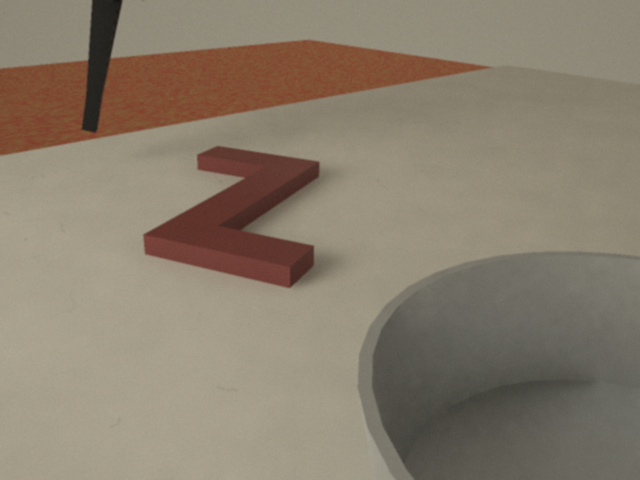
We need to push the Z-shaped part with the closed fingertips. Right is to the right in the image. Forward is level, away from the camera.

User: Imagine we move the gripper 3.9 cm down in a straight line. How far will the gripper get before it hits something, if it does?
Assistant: About 2.7 cm
